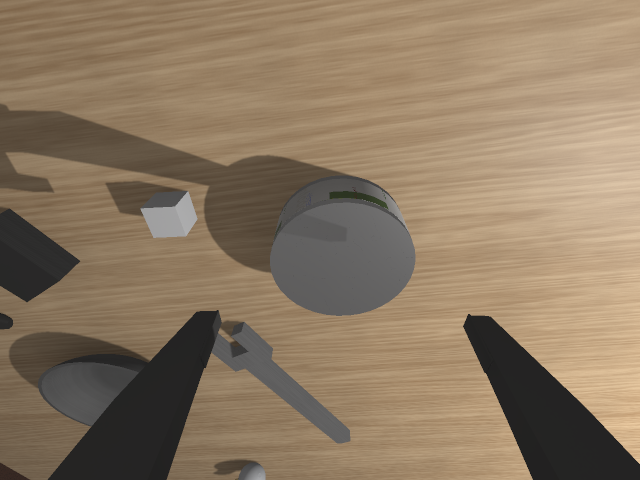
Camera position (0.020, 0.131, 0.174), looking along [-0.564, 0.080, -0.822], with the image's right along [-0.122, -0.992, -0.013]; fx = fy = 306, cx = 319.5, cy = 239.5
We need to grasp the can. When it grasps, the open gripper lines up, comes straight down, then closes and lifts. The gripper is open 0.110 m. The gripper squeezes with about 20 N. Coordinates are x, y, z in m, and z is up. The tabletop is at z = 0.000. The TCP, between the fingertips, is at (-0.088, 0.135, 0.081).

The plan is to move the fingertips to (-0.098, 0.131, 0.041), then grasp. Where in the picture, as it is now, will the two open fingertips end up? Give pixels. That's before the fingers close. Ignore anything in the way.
(251, 274) and (443, 277)

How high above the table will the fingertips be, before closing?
0.041 m

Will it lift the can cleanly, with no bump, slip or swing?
No.

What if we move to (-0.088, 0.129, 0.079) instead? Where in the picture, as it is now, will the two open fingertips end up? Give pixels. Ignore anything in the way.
(236, 310) and (478, 315)

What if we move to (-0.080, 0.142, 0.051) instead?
(220, 262) and (432, 266)

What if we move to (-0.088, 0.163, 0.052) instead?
(185, 278) and (391, 281)

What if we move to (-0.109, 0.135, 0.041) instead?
(250, 289) and (434, 292)

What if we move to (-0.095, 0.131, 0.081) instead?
(234, 325) and (473, 329)

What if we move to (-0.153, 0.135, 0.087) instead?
(253, 405) and (452, 408)
